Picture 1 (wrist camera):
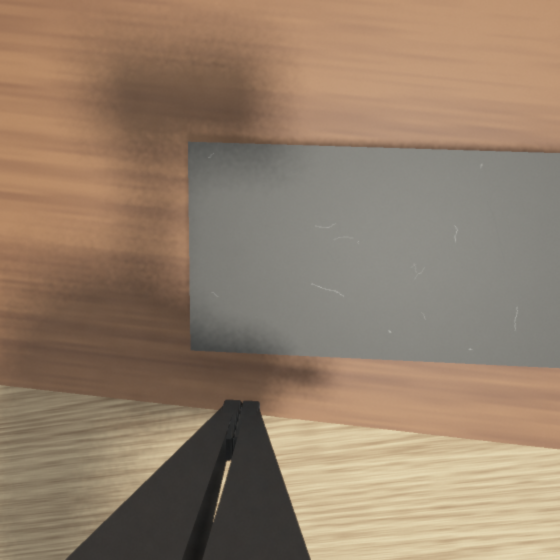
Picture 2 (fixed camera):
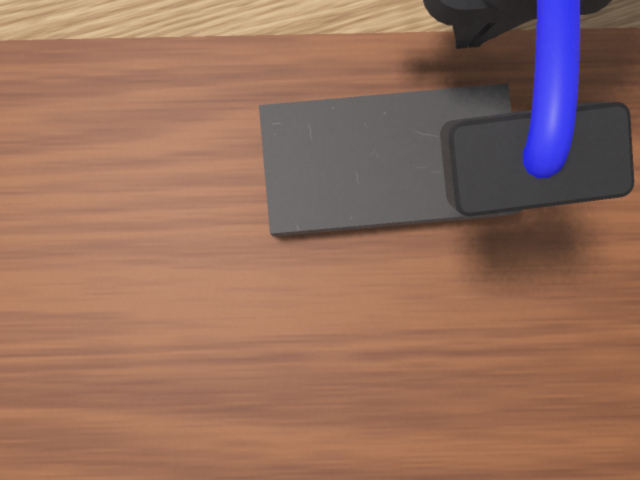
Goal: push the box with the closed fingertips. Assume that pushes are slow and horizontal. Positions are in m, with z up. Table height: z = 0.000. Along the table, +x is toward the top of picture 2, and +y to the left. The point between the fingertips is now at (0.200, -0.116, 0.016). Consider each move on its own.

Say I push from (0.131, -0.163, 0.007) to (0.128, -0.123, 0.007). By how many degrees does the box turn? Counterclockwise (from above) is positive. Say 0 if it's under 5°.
0

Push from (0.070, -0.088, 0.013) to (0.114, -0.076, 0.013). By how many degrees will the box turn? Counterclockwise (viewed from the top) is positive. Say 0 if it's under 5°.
0

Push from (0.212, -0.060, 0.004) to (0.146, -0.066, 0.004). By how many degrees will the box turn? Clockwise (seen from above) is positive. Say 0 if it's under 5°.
0
